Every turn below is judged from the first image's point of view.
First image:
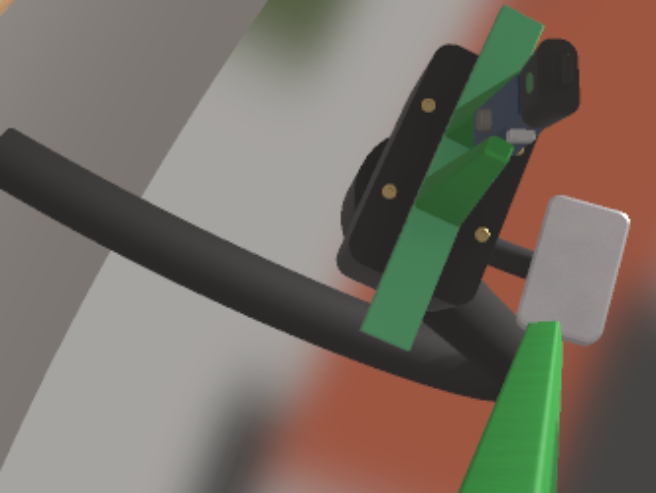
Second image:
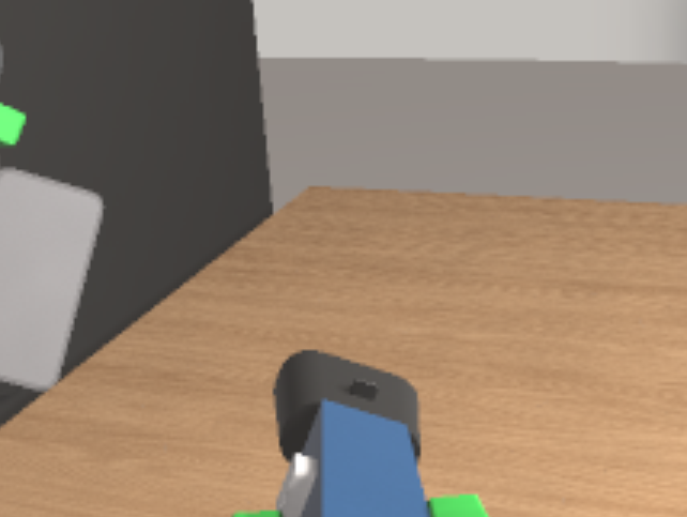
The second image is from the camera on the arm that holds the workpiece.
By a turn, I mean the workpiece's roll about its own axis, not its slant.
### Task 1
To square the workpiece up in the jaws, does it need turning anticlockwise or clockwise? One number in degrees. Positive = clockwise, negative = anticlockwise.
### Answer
24
